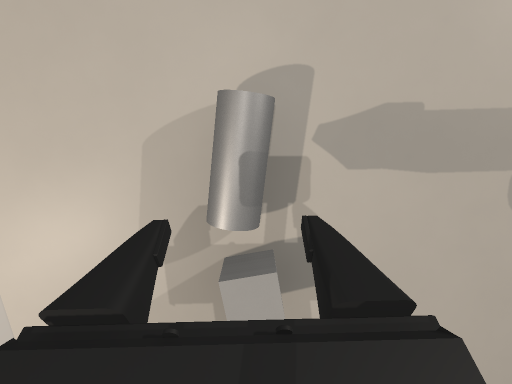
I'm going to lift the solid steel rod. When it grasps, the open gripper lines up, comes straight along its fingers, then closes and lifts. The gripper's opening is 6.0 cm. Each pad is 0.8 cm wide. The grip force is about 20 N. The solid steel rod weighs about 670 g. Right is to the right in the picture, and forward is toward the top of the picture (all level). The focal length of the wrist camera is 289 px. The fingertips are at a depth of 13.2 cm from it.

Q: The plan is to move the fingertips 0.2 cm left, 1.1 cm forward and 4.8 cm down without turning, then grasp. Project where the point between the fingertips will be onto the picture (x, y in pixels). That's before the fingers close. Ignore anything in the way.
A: (237, 183)

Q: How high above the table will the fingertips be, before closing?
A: 3.4 cm

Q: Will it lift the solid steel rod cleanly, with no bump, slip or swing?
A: No.
